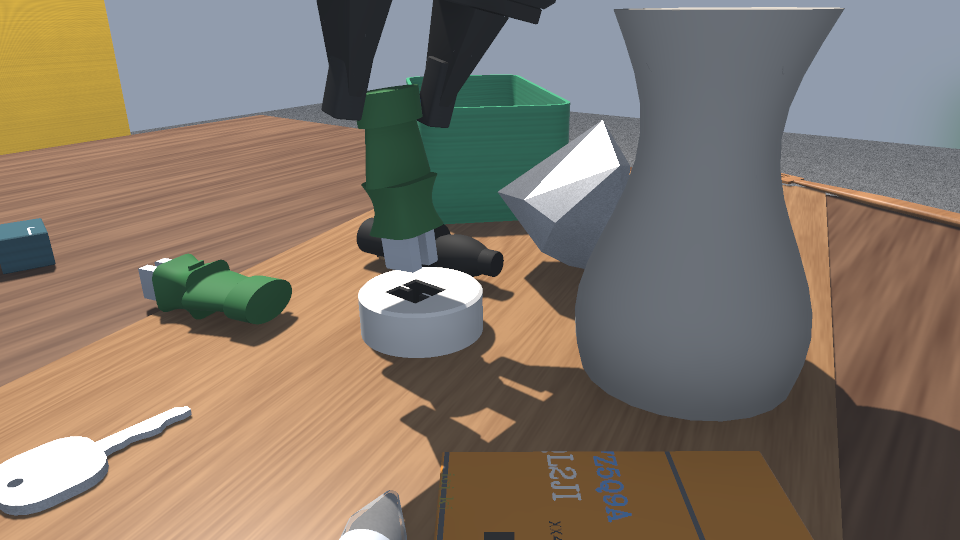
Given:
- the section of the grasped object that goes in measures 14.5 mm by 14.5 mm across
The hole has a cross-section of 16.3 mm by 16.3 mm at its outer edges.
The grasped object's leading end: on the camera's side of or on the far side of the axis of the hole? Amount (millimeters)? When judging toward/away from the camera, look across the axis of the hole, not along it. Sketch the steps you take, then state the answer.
Tip at [412, 264], hole at [415, 290]
Gap along the axis ≈ 13.4 mm
Pushed straight in, it lands at [413, 295]
Its miss has a component of 4.9 px towards the camera
Scale that way ≈ 0.99 px/mm
Offset = 4.9 / 0.99 = 4.9 mm
Answer: camera's side, 4.9 mm
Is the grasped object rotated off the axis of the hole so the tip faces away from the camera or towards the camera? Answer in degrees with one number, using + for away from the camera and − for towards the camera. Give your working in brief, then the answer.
If it were straight, the grasped object would be seen about 69° from end-on
It's seen about 71° from end-on
Its top leans 71 - 69 = 2° away from the camera, so its tip points towards the camera
Answer: -2
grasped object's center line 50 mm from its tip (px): [393, 137]
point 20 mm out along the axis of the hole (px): [413, 244]
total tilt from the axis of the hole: 6 deg
